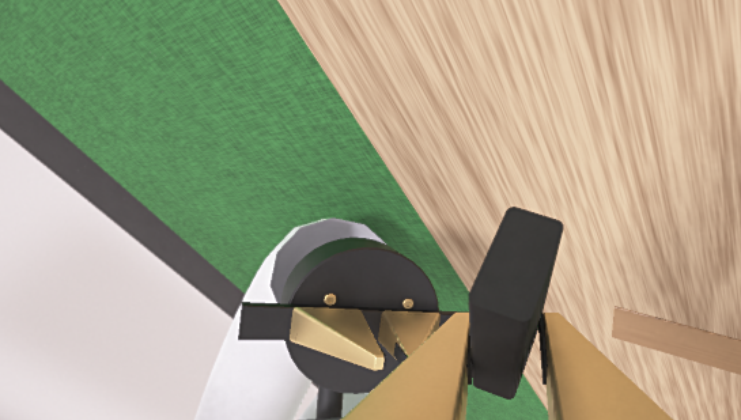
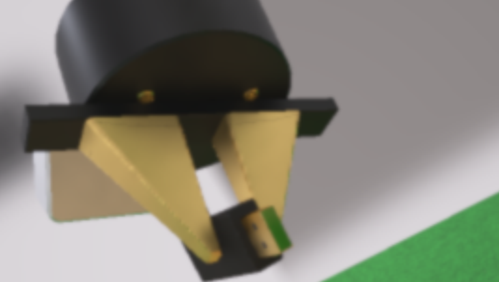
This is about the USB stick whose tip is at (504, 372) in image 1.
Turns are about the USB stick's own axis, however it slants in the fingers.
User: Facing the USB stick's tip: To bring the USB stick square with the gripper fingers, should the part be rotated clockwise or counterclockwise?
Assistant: clockwise
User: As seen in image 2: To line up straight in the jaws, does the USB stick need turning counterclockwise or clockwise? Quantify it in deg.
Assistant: clockwise, 20°
